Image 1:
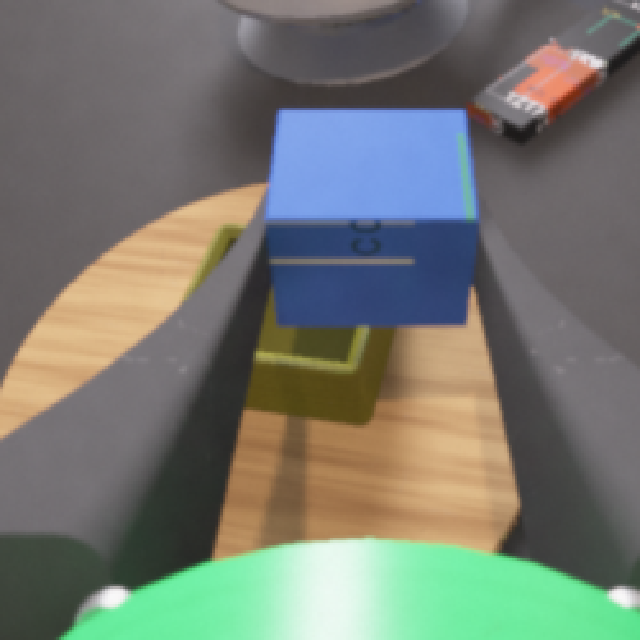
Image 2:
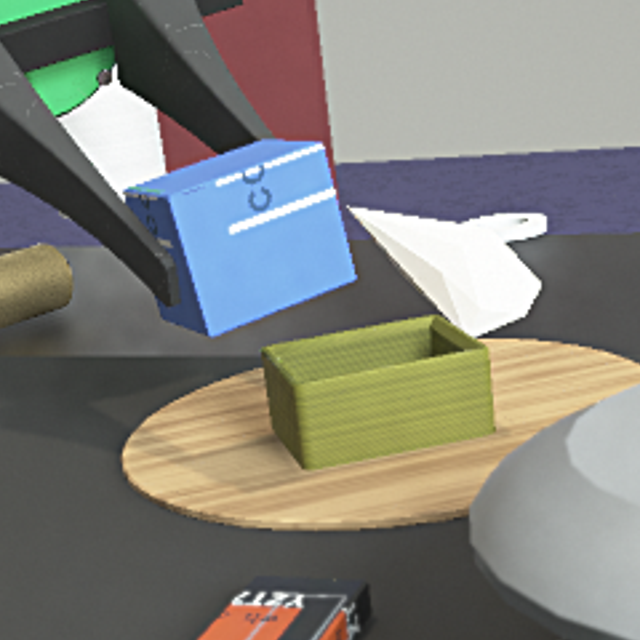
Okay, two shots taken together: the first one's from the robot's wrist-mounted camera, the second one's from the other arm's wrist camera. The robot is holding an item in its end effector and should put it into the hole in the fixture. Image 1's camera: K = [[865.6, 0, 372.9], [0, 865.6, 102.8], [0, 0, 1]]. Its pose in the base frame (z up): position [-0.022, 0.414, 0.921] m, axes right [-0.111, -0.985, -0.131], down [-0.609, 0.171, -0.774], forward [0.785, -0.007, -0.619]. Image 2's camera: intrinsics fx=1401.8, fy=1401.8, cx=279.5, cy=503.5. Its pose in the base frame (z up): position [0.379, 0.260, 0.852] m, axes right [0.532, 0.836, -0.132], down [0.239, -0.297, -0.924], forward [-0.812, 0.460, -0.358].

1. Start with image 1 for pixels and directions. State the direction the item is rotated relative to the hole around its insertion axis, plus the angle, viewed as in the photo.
counterclockwise, 14°

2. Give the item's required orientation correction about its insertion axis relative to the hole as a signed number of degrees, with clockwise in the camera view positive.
14°

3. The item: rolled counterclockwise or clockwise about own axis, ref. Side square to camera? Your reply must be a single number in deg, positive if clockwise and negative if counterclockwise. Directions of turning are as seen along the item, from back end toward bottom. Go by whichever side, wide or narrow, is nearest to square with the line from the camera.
0

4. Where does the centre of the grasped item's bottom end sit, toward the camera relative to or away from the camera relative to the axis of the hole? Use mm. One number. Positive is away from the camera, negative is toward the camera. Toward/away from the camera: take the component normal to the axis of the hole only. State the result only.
-14.0

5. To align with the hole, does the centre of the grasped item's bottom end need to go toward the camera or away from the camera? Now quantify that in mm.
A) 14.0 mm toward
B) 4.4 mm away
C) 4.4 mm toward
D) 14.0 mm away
D

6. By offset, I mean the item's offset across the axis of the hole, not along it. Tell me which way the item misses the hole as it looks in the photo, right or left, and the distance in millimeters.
Right, 20.6 millimeters

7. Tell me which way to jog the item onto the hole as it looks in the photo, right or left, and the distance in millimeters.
Left, 20.6 millimeters

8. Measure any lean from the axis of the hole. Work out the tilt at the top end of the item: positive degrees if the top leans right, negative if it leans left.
+7°

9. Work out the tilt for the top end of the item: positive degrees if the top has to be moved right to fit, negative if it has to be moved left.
-7°

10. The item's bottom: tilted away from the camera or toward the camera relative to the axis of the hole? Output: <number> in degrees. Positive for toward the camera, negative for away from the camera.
-3

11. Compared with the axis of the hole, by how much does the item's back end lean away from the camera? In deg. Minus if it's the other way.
-3
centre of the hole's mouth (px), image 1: (281, 290)
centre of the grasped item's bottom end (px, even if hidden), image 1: (372, 268)
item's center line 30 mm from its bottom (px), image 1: (372, 167)
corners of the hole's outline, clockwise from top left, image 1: (228, 232), (379, 246), (345, 358), (178, 336)
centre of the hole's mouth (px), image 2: (370, 347)
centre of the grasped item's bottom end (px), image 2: (257, 301)
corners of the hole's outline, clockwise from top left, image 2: (275, 347), (428, 318), (471, 347), (305, 378)
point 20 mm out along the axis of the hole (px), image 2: (360, 263)
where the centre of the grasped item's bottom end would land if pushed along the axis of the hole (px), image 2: (266, 363)
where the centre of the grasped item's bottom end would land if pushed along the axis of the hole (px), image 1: (381, 312)
